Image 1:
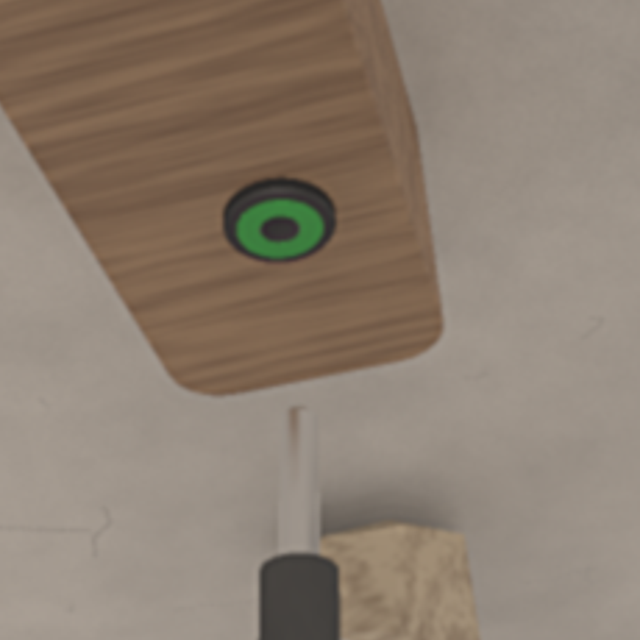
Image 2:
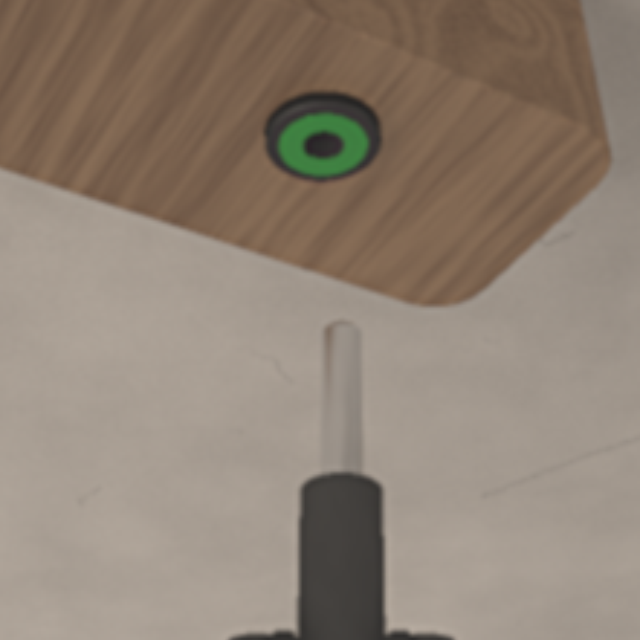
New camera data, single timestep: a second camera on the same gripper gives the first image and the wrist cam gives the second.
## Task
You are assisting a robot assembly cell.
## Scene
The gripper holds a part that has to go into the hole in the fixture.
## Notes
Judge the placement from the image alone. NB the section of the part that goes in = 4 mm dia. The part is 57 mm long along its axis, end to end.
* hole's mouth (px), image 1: (280,229)
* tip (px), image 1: (298,414)
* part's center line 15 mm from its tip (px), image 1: (299,543)
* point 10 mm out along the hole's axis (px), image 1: (284,299)
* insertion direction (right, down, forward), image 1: [-0.05, -0.83, 0.55]
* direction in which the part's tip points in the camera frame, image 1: [0.00, -0.83, 0.56]
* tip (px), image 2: (341,328)
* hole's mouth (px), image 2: (323,145)
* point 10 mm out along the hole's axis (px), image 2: (326,216)
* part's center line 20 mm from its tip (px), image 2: (341,511)
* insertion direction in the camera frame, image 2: [-0.04, -0.81, 0.58]
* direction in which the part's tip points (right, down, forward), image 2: [0.00, -0.83, 0.56]
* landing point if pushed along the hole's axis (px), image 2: (332,144)
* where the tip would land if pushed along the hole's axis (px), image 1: (287,232)
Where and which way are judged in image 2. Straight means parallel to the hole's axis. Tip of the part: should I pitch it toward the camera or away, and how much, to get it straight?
Away, 2°
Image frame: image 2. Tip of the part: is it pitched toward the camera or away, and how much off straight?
Toward, 2°
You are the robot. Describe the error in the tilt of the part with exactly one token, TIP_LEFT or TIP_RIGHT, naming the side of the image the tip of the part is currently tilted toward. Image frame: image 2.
TIP_RIGHT
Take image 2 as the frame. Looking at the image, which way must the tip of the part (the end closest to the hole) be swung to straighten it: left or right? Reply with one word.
left
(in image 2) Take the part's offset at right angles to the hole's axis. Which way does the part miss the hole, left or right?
right
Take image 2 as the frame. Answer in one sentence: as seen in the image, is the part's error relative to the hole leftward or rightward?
Its error is rightward.
